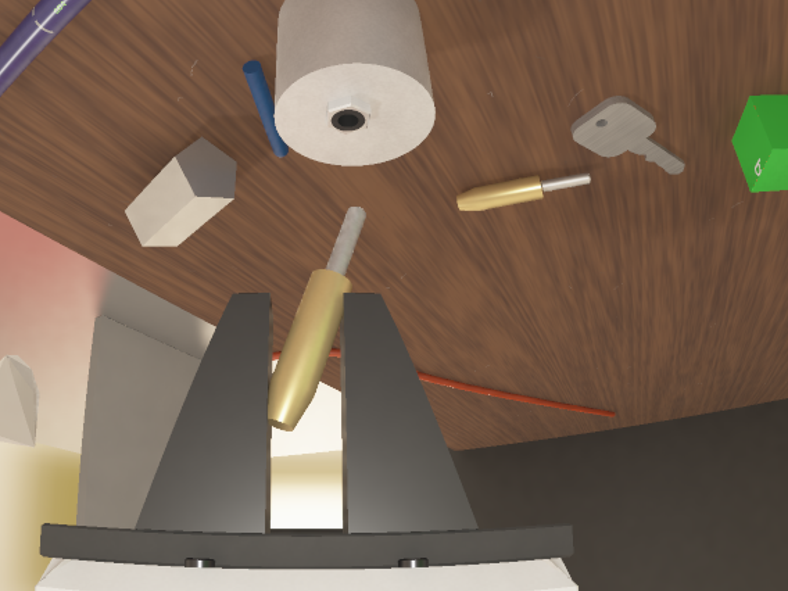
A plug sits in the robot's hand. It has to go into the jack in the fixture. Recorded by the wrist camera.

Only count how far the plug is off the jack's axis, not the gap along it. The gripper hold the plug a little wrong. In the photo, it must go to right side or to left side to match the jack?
Left side
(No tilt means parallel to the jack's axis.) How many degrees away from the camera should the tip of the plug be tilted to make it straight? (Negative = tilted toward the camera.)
-5°
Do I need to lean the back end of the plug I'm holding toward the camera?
No.
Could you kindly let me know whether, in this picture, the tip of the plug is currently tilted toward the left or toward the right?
The tip is tilted toward the right.
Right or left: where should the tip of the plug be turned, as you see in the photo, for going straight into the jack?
left
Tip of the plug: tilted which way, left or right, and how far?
18° to the right
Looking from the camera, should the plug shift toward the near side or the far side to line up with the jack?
Near side
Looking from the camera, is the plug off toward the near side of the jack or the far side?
Far side
